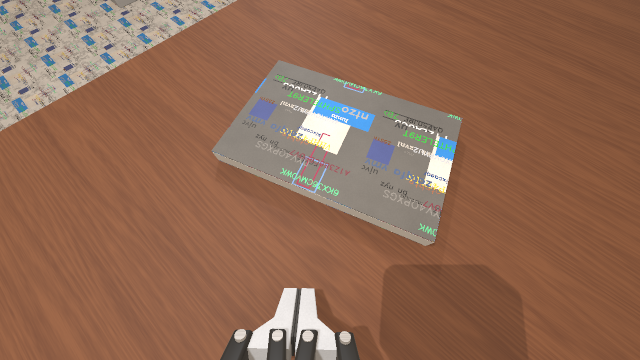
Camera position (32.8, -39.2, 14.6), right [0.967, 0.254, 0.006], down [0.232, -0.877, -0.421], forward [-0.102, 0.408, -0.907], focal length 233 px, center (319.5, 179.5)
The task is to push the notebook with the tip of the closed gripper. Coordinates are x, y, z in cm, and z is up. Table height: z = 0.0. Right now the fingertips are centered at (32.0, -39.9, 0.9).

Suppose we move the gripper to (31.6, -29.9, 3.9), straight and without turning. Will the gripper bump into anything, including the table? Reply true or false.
false

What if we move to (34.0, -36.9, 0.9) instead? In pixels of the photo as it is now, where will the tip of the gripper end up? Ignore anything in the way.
(349, 249)
